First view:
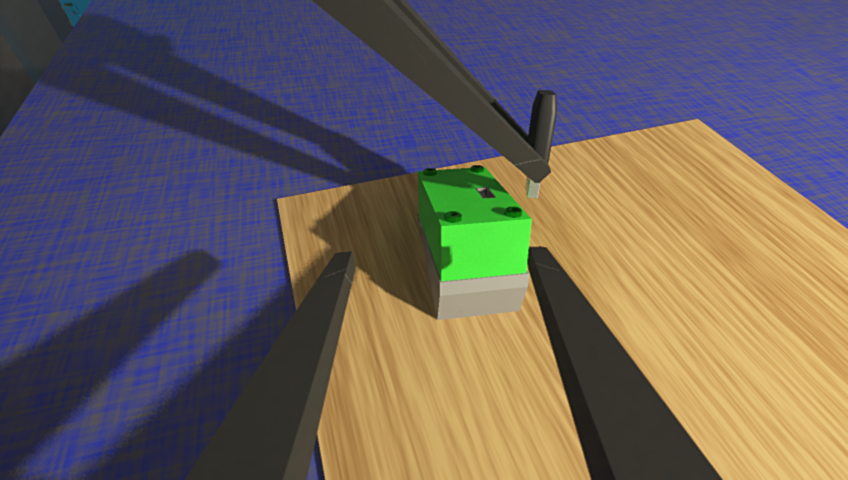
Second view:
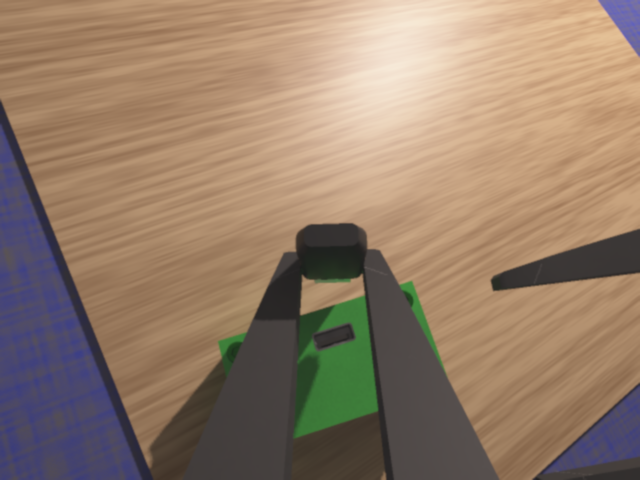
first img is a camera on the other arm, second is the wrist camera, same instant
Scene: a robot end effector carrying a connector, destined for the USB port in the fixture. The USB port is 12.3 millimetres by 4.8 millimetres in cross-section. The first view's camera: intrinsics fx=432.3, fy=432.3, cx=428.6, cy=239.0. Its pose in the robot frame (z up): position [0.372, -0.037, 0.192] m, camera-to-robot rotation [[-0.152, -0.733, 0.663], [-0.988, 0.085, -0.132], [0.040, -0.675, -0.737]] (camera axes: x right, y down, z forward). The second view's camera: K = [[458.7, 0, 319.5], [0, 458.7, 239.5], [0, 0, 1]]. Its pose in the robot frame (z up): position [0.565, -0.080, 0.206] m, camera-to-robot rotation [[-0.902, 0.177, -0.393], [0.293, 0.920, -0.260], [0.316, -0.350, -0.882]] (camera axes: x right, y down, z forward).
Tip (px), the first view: (531, 193)
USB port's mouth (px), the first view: (485, 192)
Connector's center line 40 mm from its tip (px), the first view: (546, 97)
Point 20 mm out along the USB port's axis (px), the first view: (487, 147)
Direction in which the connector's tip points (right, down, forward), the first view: [-0.04, 0.89, 0.45]
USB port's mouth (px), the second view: (333, 336)
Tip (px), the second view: (332, 276)
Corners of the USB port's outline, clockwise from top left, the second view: (313, 335), (349, 323), (354, 338), (317, 349)
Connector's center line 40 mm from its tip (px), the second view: (331, 237)
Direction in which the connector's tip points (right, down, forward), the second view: [0.03, 0.32, 0.95]
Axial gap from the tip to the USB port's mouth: 0.03 cm
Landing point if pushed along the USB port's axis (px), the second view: (332, 276)
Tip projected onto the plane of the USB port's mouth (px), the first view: (531, 194)

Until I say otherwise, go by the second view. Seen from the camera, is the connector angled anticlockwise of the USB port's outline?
No

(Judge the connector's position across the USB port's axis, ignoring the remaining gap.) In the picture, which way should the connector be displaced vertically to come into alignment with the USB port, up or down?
Down

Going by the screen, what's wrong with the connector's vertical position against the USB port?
It's high

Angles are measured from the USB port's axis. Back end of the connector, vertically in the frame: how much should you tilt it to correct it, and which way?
3°, down
